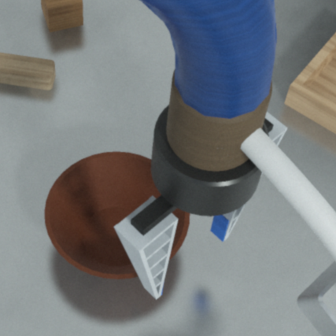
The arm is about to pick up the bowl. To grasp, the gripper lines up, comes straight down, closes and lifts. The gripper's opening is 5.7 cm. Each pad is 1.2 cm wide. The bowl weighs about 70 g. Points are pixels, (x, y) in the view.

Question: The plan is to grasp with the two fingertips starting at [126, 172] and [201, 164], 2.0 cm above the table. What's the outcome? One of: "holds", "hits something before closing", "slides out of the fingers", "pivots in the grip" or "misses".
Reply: hits something before closing
